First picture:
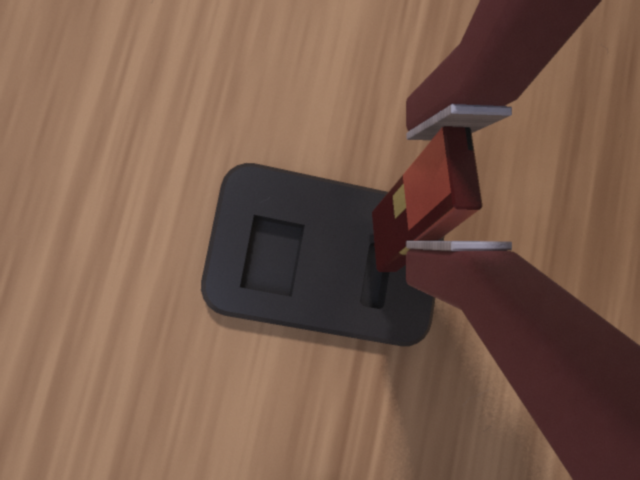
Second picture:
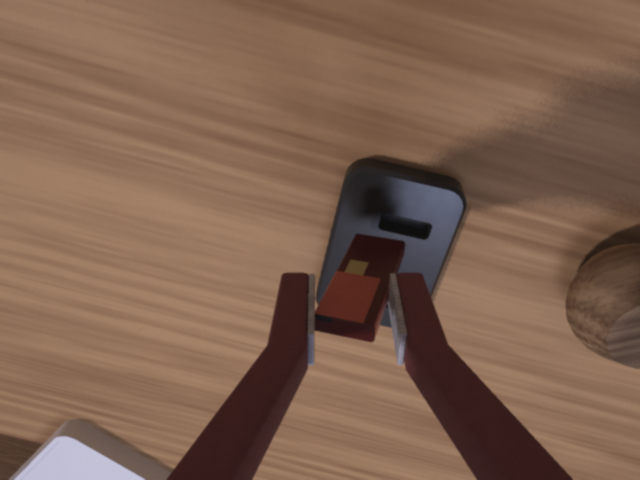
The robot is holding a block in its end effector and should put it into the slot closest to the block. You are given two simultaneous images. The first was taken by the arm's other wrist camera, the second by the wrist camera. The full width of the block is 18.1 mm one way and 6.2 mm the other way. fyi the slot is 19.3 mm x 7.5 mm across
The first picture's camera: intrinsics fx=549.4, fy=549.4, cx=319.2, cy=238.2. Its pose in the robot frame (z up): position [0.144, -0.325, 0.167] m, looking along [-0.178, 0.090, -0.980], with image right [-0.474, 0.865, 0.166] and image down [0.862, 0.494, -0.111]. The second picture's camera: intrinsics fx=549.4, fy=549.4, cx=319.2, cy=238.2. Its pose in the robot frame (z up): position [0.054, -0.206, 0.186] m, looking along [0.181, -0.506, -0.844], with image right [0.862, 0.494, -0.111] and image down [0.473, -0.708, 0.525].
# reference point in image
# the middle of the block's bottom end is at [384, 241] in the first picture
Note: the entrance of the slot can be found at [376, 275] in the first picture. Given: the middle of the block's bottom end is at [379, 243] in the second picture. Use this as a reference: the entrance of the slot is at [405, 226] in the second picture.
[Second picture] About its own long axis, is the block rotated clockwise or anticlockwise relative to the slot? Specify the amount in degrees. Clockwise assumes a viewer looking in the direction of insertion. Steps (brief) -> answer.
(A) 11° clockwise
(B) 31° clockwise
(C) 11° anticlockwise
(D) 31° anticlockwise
Across its tip, its midline runs from [356, 240] to [403, 247]
Matched to the slot, that would run from [357, 236] to [403, 251]
So it's rolled about 11° anticlockwise
Answer: C
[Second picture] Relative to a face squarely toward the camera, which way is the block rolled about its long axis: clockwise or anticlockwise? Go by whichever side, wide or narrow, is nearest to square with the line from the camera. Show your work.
Across its tip, its midline runs from [356, 240] to [403, 247]
Square to the camera, that would run from [357, 234] to [402, 253]
So it's rolled about 17° anticlockwise
Answer: Anticlockwise
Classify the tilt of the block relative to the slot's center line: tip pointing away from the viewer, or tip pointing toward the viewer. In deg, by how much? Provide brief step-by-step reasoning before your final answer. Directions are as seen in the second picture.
Tip at [379, 243]
30 mm back along its center line: [359, 290]
If it were straight, that would be at [378, 295]
The difference has a component of 4.0 px toward the viewer
At about 2.59 px/mm, that's 4.0 / 2.59 = 1.5 mm
Its back end leans asin(1.5 / 30) = 3° that way, so its tip points away from the viewer
Answer: Away, 3°
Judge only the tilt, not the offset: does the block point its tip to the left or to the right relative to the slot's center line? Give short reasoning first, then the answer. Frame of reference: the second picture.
Tip at [379, 243]
30 mm back along its center line: [359, 290]
If it were straight, that would be at [378, 295]
The difference has a component of 18.4 px to the left
At about 3.25 px/mm, that's 18.4 / 3.25 = 5.7 mm
Its back end leans asin(5.7 / 30) = 11° that way, so its tip points to the right
Answer: Right
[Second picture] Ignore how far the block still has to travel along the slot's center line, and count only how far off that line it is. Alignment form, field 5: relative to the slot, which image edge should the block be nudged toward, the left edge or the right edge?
Right edge
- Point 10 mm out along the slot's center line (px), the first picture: [386, 273]
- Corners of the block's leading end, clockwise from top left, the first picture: [372, 211], [390, 212], [396, 270], [377, 270]
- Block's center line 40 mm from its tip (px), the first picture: [442, 184]
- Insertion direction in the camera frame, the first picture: [-0.17, 0.11, 0.98]
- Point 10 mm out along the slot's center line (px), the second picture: [405, 240]
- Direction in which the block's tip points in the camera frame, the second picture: [0.30, -0.47, 0.83]
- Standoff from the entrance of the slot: 11.8 mm
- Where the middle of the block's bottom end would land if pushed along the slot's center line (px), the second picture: [380, 227]
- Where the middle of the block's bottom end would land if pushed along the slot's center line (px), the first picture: [373, 245]
